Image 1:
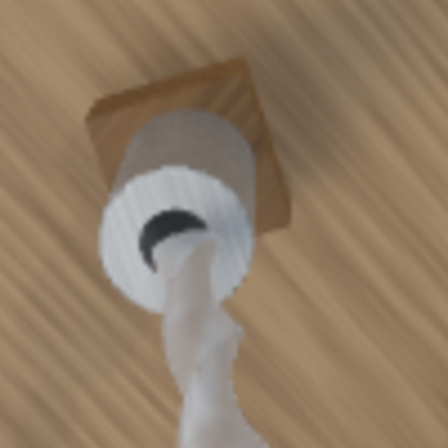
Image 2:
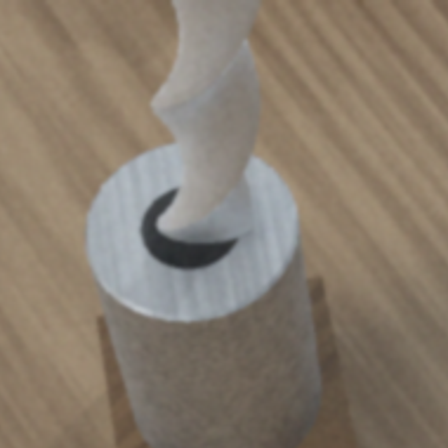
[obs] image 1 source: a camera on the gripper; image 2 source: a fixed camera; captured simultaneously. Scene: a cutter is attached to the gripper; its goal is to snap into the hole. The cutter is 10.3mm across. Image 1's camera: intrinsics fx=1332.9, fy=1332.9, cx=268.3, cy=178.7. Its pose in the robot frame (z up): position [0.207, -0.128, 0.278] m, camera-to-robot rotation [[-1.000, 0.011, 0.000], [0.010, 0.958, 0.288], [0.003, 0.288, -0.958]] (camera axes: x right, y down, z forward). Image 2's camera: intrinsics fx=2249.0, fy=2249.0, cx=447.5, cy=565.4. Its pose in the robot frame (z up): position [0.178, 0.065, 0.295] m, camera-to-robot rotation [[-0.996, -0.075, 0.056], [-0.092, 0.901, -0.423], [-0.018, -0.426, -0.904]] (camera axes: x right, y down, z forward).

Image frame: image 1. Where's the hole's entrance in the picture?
[175, 244]
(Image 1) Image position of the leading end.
[187, 246]
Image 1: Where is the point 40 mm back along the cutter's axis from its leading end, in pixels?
[215, 403]
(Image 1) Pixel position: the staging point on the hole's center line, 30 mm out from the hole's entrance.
[160, 326]
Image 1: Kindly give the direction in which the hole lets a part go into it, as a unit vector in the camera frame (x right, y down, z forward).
[0.00, -0.29, 0.96]
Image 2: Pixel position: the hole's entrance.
[190, 227]
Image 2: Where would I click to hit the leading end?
[205, 222]
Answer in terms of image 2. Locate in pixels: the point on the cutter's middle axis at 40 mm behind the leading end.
[205, 24]
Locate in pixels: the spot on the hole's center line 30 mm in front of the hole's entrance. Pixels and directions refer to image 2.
[151, 45]
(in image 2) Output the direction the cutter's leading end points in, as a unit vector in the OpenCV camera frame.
[-0.10, 0.29, 0.95]
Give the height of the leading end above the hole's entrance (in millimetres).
1 mm
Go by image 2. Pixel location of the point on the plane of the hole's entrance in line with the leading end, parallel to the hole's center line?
[207, 228]
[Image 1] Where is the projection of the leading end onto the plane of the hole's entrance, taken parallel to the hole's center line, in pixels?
[187, 243]
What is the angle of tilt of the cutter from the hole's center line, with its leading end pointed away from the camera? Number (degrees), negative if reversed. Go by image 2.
+9.7
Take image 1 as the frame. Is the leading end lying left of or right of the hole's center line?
Right
